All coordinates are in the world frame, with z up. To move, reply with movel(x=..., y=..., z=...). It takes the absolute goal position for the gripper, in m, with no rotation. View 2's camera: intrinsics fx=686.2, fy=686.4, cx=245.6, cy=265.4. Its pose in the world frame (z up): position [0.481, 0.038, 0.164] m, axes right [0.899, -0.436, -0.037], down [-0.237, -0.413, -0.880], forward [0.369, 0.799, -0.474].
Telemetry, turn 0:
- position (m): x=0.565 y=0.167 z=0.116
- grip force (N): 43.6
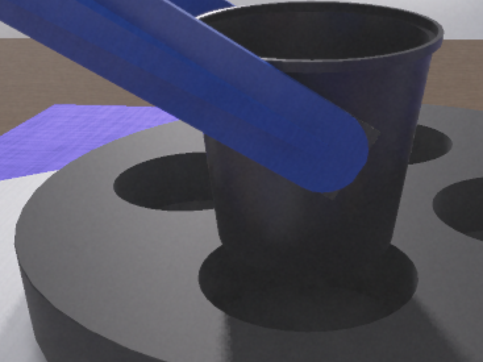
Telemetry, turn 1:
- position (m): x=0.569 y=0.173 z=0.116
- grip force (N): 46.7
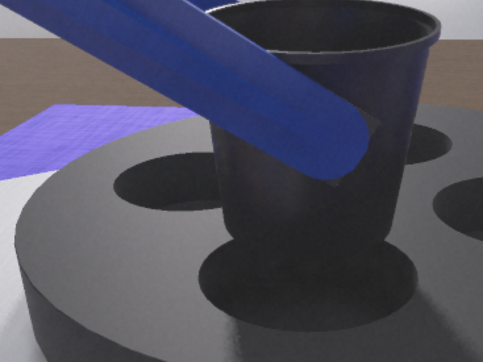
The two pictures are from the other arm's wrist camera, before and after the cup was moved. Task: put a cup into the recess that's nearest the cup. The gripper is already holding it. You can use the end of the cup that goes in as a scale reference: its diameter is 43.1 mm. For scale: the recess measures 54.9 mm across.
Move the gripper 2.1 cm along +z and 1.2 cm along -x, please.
movel(x=0.557, y=0.173, z=0.137)
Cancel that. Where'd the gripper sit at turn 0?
x=0.565 y=0.167 z=0.116
